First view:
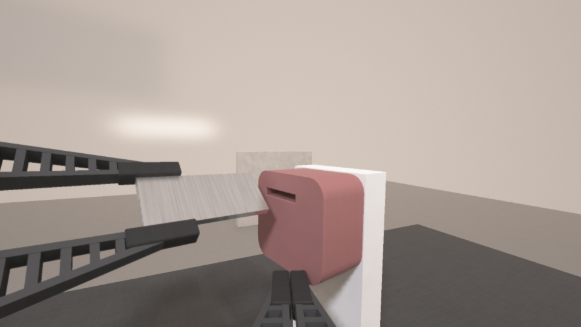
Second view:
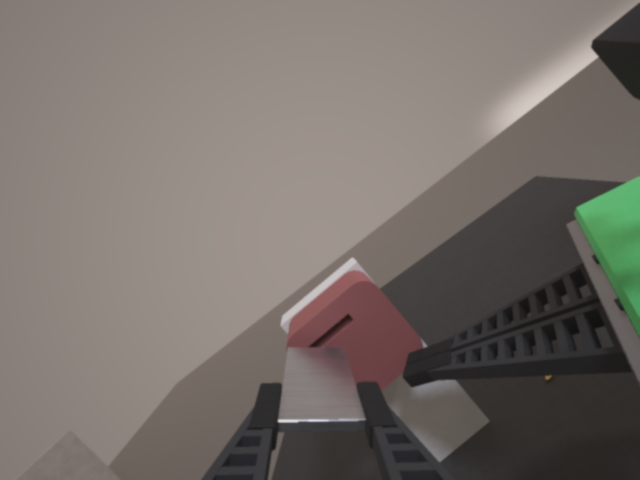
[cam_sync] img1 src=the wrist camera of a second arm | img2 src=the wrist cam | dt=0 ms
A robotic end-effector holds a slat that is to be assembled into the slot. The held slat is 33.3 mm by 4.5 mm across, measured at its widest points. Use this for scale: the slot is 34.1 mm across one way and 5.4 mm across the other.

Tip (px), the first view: (258, 192)
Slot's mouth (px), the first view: (279, 194)
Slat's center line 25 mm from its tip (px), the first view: (224, 195)
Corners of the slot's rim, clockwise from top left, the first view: (266, 187), (295, 194), (295, 203), (266, 194)
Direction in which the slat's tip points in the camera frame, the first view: [0.78, -0.02, 0.62]
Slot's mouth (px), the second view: (330, 334)
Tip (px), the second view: (316, 351)
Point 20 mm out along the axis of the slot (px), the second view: (332, 347)
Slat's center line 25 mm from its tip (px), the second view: (317, 370)
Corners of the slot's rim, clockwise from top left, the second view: (306, 348), (348, 313), (353, 320), (311, 355)
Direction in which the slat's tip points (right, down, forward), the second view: [-0.05, -0.06, 1.00]
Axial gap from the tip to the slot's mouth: 10.4 mm
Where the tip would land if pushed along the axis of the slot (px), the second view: (315, 344)
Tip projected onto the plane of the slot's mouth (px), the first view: (271, 190)

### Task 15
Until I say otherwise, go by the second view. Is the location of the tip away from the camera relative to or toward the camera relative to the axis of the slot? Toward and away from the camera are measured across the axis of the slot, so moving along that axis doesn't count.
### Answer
Away

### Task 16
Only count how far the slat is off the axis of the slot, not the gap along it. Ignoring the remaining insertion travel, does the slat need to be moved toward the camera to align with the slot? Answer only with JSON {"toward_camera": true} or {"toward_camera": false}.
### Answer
{"toward_camera": true}

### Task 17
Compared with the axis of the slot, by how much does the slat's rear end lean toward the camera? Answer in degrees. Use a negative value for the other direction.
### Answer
1.4

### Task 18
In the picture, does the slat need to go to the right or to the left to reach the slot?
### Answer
It needs to go to the right.

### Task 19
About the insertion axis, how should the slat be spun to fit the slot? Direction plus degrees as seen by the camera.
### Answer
CCW 40.6°

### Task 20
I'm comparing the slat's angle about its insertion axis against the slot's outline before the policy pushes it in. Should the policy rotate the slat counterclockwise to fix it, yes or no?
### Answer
Yes.

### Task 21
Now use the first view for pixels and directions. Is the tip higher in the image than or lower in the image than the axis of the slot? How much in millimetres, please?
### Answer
Higher, 3.8 mm

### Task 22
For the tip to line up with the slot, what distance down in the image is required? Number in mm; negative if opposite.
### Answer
3.8
